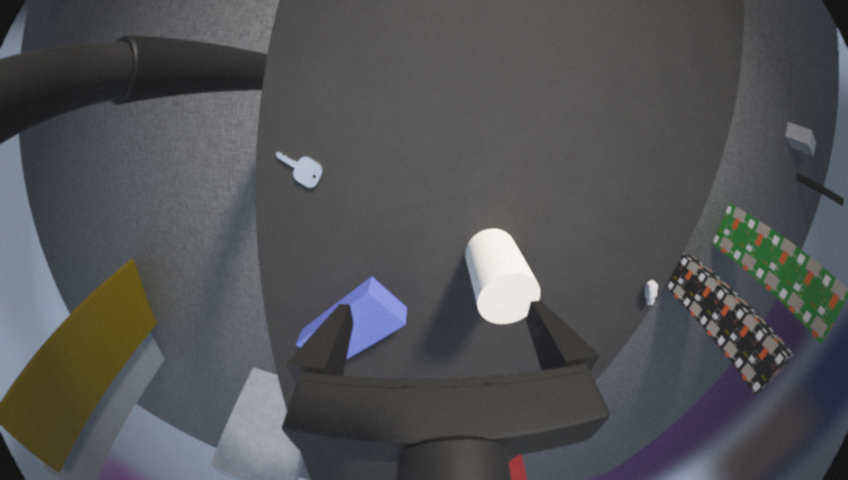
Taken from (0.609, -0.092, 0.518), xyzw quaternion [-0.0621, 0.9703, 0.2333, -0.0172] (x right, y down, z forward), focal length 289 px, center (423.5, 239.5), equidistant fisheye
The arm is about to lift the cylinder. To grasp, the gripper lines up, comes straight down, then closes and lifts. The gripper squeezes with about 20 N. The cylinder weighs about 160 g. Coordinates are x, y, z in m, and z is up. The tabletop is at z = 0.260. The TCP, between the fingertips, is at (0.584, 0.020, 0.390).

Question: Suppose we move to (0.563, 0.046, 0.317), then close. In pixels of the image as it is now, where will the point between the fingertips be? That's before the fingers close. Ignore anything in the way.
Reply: (455, 281)

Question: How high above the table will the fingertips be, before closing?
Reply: 0.057 m

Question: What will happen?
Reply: A finger hits the cylinder on the way in.
